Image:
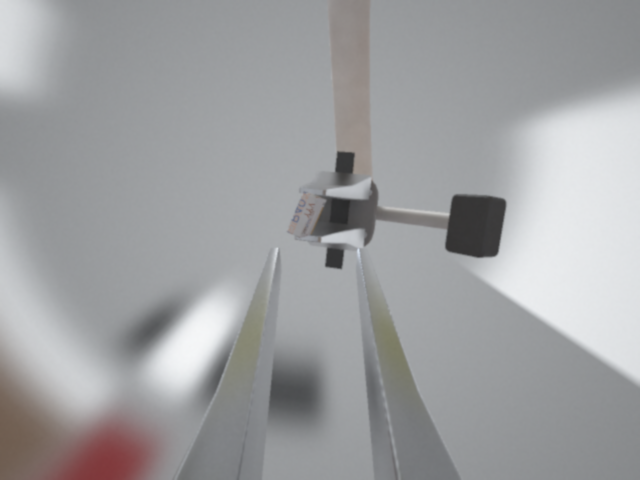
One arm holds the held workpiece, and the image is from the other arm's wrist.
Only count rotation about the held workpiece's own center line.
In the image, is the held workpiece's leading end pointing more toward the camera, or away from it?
toward
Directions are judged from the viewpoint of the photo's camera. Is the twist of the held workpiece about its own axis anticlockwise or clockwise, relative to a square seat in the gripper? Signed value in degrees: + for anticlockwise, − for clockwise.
-18
